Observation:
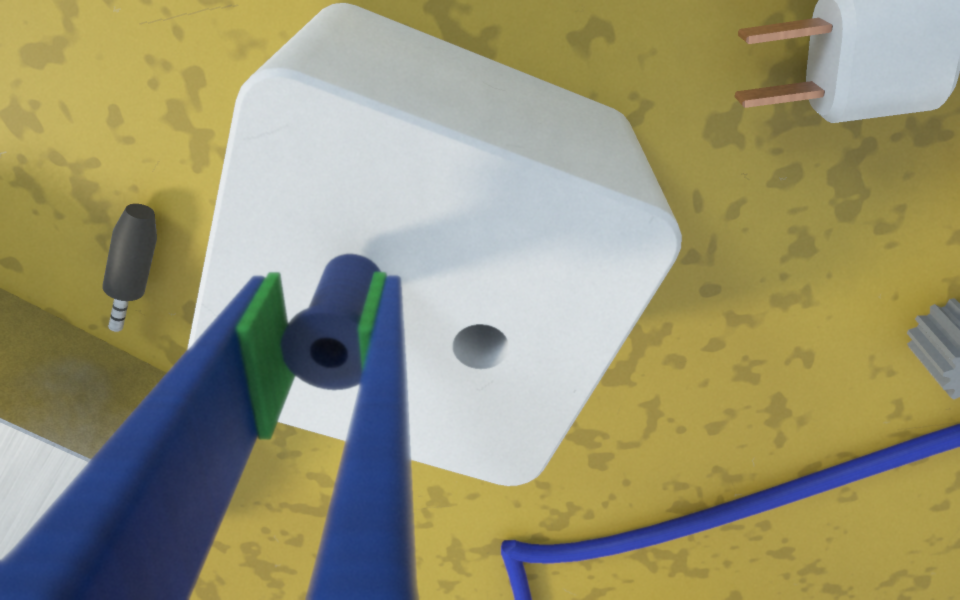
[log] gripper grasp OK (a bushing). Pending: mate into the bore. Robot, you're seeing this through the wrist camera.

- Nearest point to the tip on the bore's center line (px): (480,360)
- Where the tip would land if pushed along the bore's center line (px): (357,268)
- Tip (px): (353,280)

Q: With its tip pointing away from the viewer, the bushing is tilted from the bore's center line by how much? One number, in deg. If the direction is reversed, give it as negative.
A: +1
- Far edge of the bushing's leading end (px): (350,305)

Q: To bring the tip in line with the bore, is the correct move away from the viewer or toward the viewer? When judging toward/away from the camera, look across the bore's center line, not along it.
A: Away

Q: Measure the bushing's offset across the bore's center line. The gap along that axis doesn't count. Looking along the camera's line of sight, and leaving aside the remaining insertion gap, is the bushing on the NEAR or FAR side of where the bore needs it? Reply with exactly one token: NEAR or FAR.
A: NEAR
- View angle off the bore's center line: 38°
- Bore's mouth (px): (480,347)
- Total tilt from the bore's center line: 1°
